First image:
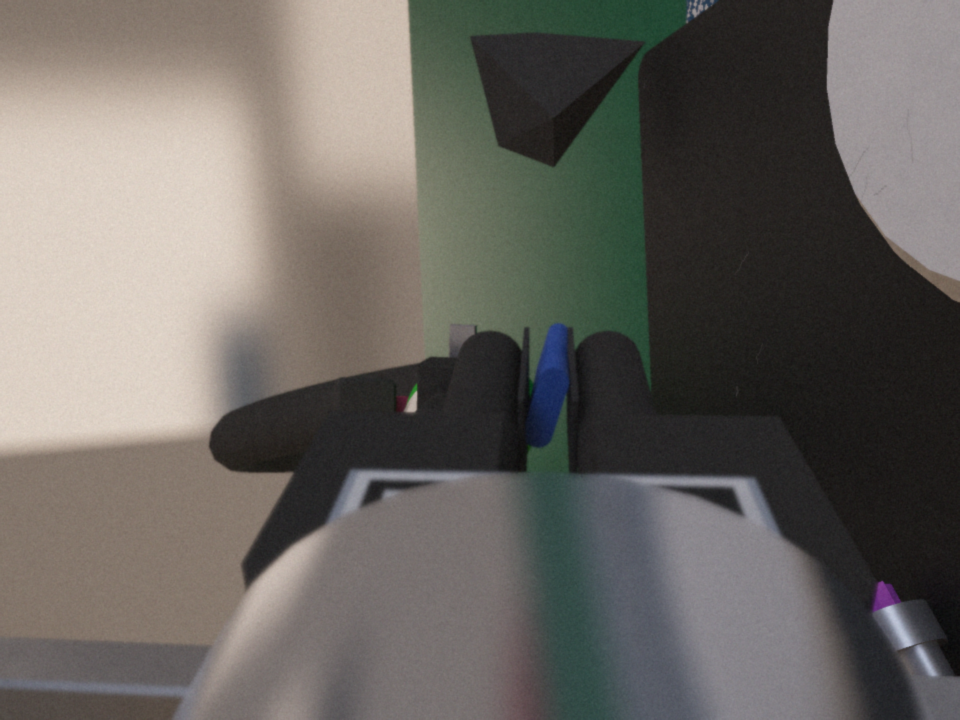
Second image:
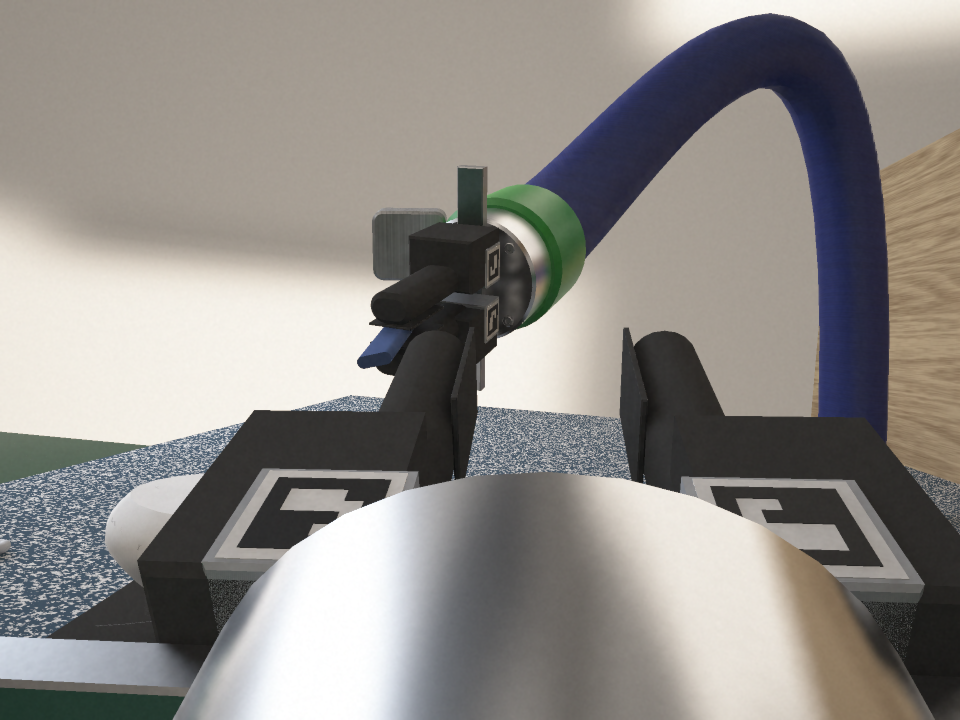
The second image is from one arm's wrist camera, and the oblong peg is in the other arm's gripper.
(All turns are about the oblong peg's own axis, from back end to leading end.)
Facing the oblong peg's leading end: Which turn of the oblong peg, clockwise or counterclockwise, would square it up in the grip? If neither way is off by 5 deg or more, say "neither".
Clockwise
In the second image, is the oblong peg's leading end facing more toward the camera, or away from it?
Toward
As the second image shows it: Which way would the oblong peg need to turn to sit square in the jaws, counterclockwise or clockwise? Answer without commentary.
Clockwise
